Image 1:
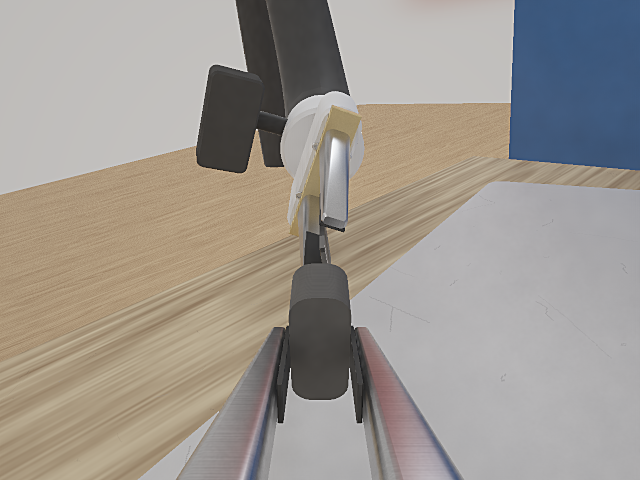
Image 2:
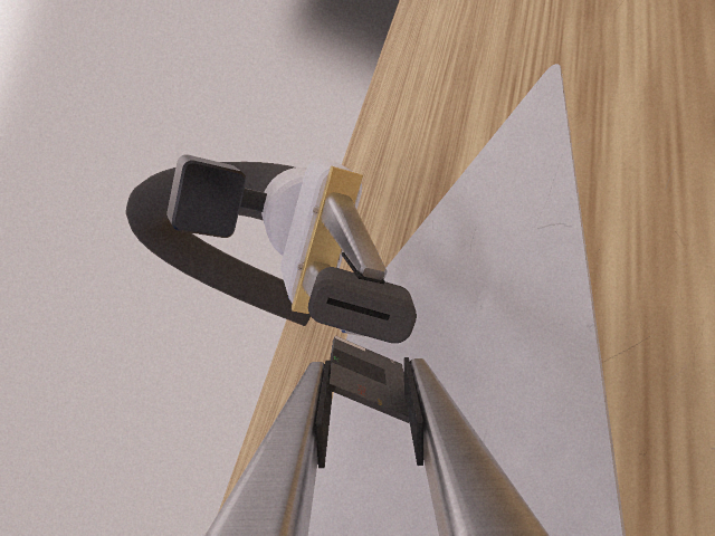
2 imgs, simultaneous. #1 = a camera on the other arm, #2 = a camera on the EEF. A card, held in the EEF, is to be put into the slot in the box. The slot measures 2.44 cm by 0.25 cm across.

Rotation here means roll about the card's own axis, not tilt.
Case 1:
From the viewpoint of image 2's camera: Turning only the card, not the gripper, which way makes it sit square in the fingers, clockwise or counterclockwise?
counterclockwise
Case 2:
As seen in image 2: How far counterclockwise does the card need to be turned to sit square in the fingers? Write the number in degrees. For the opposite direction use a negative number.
27
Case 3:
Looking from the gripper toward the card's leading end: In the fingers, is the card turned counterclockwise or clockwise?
clockwise
